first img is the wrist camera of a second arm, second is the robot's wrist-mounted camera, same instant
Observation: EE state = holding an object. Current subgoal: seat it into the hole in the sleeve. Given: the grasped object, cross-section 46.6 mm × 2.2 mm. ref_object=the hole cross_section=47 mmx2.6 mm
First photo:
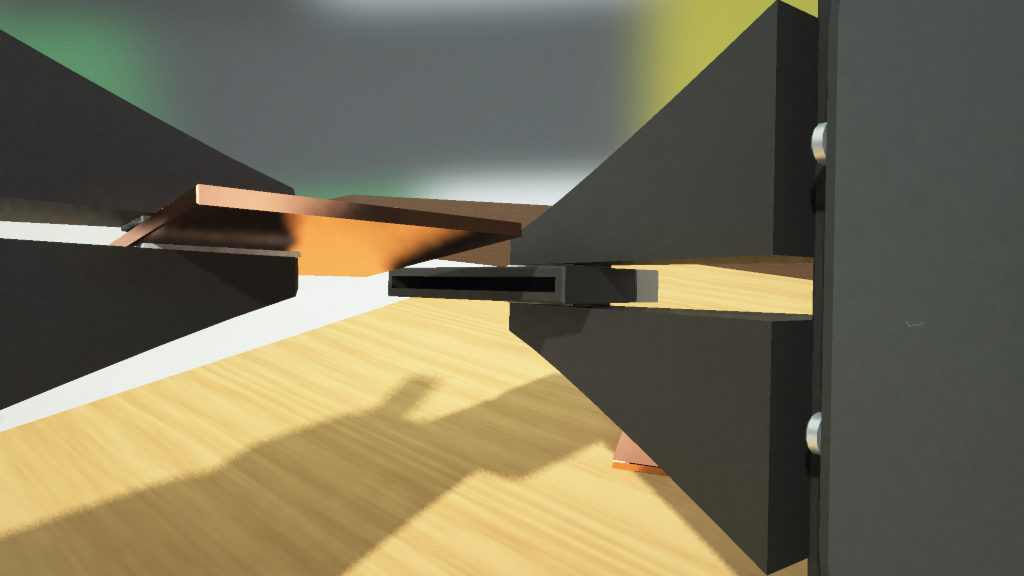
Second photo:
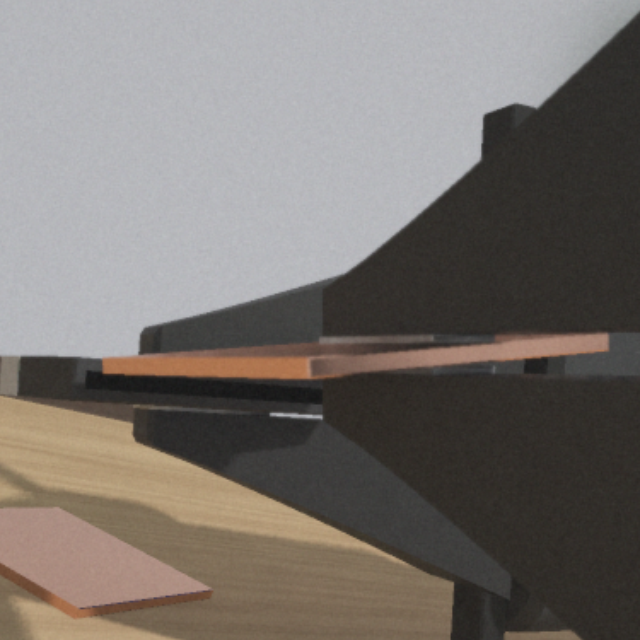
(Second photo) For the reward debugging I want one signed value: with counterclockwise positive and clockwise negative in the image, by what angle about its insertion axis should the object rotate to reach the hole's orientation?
-8°
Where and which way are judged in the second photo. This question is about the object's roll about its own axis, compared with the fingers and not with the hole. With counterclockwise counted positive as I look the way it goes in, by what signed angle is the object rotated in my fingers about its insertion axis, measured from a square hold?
4°
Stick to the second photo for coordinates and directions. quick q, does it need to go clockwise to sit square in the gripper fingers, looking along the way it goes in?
yes
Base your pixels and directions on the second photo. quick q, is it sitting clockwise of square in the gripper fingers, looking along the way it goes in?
no
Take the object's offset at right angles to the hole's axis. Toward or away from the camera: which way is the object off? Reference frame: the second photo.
Toward the camera
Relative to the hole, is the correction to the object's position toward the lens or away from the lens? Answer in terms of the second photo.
Away from the lens
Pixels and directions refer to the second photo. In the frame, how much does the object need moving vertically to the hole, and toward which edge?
5 mm, toward the bottom edge
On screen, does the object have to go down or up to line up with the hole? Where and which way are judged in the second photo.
Down
